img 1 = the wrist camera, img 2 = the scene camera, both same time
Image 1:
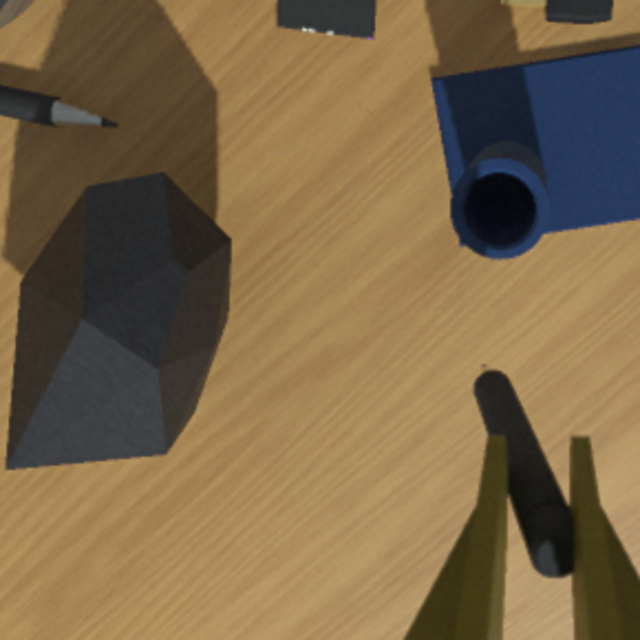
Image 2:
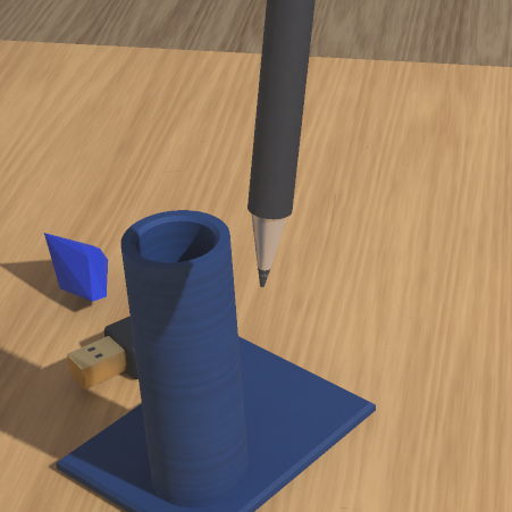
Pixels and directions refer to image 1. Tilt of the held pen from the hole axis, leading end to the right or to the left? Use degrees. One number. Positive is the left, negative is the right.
9

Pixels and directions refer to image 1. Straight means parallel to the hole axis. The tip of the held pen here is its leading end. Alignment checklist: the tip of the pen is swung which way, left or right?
left

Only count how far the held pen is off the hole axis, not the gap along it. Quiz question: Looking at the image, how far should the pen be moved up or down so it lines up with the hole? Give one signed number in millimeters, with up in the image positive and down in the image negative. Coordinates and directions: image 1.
+33.6 mm

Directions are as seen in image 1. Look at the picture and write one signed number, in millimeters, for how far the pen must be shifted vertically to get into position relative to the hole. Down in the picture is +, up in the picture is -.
-33.6 mm

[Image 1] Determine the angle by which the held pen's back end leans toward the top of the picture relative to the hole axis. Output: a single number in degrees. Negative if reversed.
-1

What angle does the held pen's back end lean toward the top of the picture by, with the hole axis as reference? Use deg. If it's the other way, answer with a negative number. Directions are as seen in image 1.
-1
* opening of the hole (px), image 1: (499, 209)
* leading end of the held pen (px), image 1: (483, 365)
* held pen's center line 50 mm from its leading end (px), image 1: (515, 446)
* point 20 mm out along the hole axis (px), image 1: (496, 222)
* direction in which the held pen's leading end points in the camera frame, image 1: [-0.17, -0.33, 0.93]
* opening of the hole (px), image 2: (175, 238)
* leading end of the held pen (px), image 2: (262, 286)
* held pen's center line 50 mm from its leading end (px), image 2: (287, 38)
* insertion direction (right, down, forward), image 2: [-0.06, 0.85, 0.53]
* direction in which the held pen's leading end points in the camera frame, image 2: [-0.18, 0.89, 0.43]
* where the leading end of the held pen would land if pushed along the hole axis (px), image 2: (264, 315)
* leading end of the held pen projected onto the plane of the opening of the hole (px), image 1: (484, 357)

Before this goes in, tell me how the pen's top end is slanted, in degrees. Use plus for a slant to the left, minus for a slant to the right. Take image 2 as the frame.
-8°

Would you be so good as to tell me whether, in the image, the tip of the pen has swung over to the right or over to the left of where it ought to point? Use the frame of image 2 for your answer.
It has swung 8° over to the left.
